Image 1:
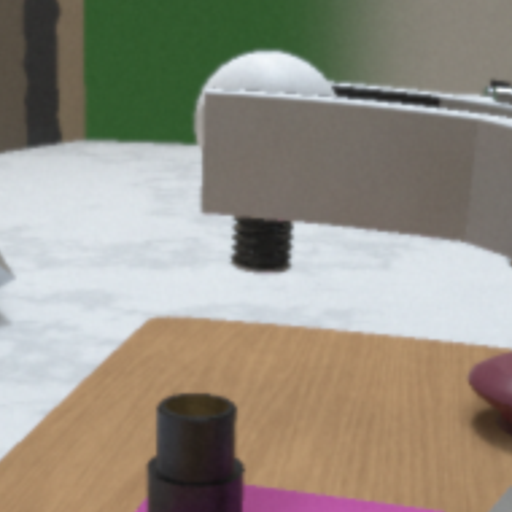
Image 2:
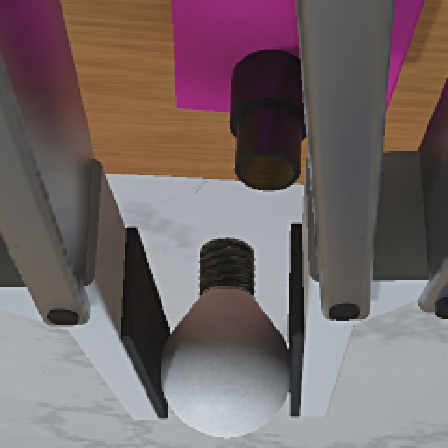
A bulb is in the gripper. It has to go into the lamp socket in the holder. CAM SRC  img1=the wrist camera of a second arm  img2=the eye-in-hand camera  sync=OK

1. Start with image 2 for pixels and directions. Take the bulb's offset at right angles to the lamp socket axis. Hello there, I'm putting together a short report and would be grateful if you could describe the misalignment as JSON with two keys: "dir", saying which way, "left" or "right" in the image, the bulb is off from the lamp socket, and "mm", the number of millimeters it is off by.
{"dir": "left", "mm": 8}
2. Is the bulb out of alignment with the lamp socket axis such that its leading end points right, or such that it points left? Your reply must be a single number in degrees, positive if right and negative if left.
-3
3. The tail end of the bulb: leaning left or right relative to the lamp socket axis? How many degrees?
right, 3°
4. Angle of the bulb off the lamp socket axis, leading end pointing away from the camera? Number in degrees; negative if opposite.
2
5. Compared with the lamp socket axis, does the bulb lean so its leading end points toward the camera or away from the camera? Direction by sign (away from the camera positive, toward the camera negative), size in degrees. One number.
2
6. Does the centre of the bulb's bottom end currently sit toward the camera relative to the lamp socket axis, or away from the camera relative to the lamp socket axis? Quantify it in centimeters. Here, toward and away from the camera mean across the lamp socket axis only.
toward, 1.0 cm
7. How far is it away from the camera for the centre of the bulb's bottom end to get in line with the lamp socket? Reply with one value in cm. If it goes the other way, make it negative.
1.0
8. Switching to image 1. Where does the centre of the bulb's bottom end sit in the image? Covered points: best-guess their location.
[260, 266]
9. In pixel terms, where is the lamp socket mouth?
[196, 405]
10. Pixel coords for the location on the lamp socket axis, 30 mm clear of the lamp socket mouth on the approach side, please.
[199, 254]
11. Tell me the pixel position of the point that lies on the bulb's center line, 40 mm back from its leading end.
[271, 58]
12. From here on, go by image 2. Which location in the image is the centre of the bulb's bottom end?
[227, 251]
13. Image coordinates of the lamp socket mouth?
[267, 173]
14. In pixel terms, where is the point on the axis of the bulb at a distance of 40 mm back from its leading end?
[225, 428]
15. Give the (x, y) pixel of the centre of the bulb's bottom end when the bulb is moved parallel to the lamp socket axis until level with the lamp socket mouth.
[233, 143]
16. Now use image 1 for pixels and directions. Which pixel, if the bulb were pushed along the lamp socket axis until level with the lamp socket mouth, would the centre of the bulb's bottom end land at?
[255, 397]
